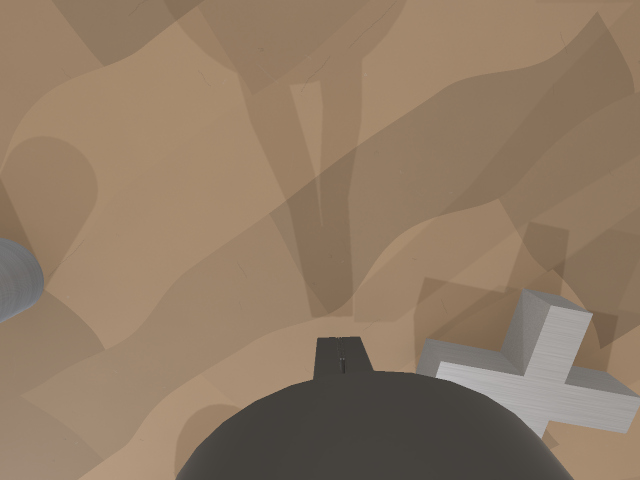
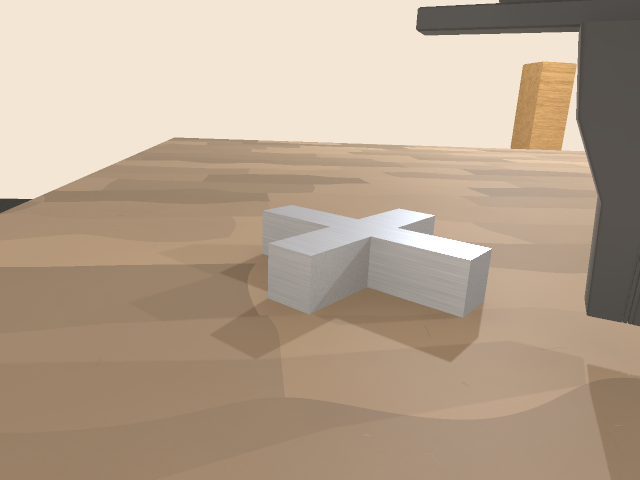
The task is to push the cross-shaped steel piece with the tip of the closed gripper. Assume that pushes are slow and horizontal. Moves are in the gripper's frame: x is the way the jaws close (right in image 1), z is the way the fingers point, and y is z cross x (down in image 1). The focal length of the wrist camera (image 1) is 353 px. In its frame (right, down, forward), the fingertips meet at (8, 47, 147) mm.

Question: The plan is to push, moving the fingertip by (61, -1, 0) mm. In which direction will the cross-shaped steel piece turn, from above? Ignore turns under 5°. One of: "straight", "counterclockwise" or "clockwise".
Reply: clockwise
